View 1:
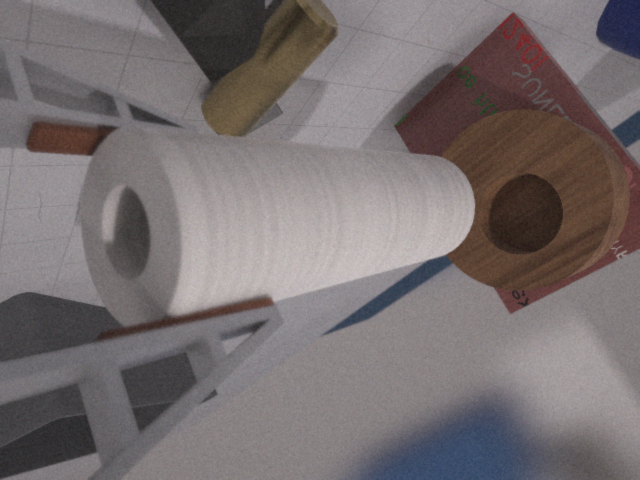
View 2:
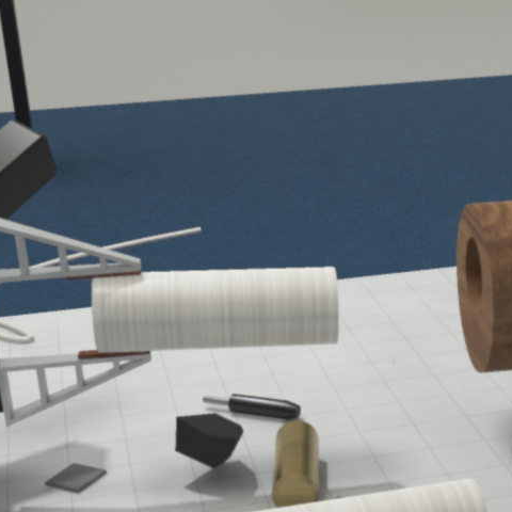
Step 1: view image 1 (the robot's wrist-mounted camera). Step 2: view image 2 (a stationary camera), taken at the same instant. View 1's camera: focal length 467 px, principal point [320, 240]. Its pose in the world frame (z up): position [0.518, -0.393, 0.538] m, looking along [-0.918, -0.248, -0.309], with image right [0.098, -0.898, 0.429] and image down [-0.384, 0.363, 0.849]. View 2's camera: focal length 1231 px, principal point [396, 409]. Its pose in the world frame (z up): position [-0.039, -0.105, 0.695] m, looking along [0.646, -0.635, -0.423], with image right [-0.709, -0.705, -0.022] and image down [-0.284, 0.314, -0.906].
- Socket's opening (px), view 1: [518, 213]
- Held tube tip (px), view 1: [424, 207]
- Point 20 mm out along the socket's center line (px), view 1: [501, 215]
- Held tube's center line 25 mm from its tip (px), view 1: [387, 210]
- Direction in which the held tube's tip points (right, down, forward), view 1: [0.64, -0.09, 0.76]
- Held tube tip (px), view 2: [335, 305]
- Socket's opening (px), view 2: [473, 275]
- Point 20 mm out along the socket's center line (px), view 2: [433, 278]
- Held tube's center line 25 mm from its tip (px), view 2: [282, 307]
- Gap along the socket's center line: 68.4 mm
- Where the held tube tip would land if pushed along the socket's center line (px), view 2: [475, 295]
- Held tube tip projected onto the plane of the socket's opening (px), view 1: [499, 204]
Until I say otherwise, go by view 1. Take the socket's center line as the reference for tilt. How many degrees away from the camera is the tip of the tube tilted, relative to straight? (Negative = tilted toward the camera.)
2°
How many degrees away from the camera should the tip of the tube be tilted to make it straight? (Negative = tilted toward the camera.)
-2°
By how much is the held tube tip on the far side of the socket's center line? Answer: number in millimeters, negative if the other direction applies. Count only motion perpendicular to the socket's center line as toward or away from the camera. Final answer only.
8.6
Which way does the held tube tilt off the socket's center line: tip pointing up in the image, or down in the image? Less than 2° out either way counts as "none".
none
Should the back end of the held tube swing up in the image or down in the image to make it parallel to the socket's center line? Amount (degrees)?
Up, 1°
